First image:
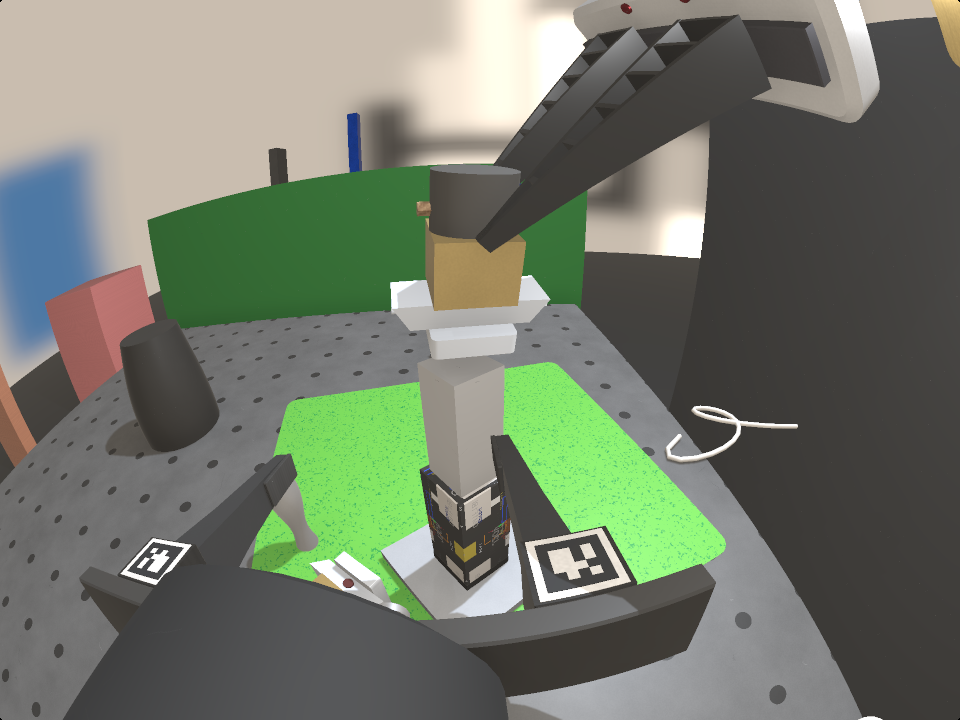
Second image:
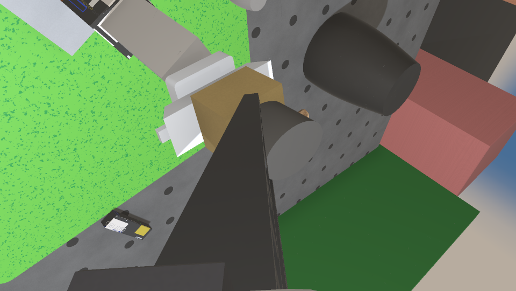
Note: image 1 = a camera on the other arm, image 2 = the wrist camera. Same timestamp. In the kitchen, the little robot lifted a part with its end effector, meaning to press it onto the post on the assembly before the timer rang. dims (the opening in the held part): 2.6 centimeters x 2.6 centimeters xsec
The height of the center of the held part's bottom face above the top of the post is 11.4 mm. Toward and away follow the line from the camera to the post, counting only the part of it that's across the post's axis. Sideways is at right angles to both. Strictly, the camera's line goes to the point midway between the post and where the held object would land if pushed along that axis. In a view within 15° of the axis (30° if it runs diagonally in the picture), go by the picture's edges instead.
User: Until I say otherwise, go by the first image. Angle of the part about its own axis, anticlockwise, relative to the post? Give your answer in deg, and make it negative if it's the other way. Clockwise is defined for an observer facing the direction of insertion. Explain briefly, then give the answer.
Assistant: Across its leading end, its midline runs from (427, 336) to (504, 330)
Matched to the post, that would run from (433, 346) to (495, 321)
So it's rolled about 27° clockwise
=> -27
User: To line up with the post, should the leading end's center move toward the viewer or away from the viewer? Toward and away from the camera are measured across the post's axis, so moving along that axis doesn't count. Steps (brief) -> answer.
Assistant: The first image: leading end at (466, 333), post at (460, 364)
The second image: leading end at (201, 92), post at (193, 71)
Let g be the gap along the axis, d the offset away from the first image's camera, and s the offset to the right in the first image
s ≈ 3.0 mm
In the first image it looks 12.2 mm out along the axis: 0.89 g + 0.46 d - 0.01 s = 12.2
In the second image it looks 5.3 mm across the axis (down is positive): 0.68 d + 0.73 s = 5.3
Solving: g = 11.4 mm, d = 4.6 mm
=> Toward
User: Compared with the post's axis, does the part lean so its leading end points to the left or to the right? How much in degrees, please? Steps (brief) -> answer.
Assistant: Leading end at (466, 333)
50 mm back along its center line: (473, 210)
If it were straight, that would be at (462, 205)
The difference has a component of 9.9 px to the right
At about 2.88 px/mm, that's 9.9 / 2.88 = 3.4 mm
Its rear end leans asin(3.4 / 50) = 4° that way, so its leading end points to the left
=> 4 deg left
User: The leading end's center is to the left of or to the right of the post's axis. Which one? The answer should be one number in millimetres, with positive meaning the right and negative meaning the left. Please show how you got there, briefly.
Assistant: Leading end at (466, 333), post at (460, 364)
Gap along the axis ≈ 11.4 mm
Pushed straight on, it lands at (467, 358)
Its miss has a component of 7.3 px to the right
Scale that way ≈ 2.46 px/mm
Offset = 7.3 / 2.46 = 3.0 mm
=> 3.0
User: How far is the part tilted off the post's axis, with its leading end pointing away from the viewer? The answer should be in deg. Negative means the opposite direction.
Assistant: 11
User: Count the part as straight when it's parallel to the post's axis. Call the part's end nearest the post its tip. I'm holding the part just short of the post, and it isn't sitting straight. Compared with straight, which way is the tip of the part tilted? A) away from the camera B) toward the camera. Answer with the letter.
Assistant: A
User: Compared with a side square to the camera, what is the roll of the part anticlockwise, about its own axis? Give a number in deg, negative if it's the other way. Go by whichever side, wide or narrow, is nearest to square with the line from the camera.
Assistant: 13
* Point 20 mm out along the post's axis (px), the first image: (458, 317)
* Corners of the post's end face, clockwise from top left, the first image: (417, 363), (465, 345), (504, 365), (454, 386)
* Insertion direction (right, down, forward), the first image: [0.02, 0.89, 0.45]
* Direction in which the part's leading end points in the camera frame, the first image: [-0.06, 0.79, 0.61]
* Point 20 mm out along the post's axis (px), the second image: (218, 91)
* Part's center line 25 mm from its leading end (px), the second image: (232, 111)
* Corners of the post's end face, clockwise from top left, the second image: (197, 37), (221, 65), (188, 102), (161, 77)
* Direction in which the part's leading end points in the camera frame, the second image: [-0.63, -0.42, 0.65]
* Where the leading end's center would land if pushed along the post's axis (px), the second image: (187, 81)
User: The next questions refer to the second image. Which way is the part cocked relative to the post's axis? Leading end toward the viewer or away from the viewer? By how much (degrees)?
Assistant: 11 deg away
